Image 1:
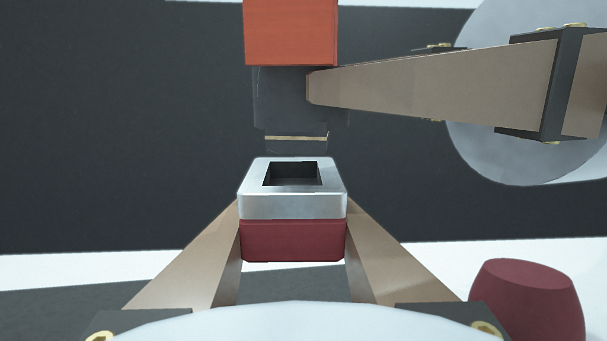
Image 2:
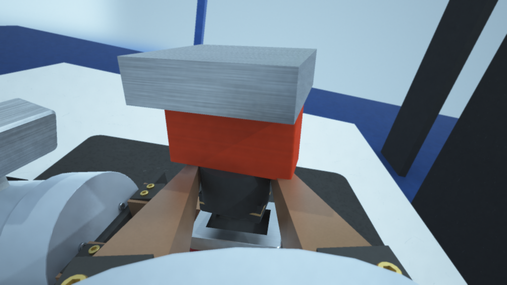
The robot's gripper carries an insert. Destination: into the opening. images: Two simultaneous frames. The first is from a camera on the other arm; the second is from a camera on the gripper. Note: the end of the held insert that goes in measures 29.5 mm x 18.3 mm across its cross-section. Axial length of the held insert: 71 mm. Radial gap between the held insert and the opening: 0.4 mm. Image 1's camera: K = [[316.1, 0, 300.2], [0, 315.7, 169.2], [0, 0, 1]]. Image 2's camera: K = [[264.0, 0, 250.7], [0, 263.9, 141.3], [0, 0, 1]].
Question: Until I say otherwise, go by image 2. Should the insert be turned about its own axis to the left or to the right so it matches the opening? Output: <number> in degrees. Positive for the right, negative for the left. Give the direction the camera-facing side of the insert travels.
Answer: 7.9
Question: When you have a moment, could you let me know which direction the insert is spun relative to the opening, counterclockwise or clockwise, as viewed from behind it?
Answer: Clockwise
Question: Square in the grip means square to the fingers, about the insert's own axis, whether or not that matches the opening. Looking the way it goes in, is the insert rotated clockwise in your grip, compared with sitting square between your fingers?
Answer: Yes
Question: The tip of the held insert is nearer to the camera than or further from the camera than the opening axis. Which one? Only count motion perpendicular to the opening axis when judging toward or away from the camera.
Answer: Nearer
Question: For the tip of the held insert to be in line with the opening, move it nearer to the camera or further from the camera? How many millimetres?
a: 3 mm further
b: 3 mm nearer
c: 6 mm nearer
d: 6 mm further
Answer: a
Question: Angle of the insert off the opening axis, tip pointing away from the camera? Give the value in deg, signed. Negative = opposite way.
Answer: 0.0
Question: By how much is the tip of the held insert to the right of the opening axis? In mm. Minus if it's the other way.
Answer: -2
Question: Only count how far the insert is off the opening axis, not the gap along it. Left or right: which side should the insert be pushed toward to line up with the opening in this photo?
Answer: right
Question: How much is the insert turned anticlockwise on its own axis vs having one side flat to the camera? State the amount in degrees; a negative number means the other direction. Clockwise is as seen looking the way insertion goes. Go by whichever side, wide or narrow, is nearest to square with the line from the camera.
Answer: -20.8
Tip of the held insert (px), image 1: [301, 145]
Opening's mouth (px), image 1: [293, 171]
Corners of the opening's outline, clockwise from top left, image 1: [269, 161], [317, 161], [322, 185], [261, 185]
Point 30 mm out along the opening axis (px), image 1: [292, 85]
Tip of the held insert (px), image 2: [236, 205]
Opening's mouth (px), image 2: [239, 218]
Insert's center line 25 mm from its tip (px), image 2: [235, 160]
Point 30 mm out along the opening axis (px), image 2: [239, 167]
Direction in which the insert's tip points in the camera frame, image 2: [-0.01, 0.91, 0.41]
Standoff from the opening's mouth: 10 mm
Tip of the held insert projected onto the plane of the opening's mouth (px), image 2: [236, 221]
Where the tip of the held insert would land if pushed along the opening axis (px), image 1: [301, 172]
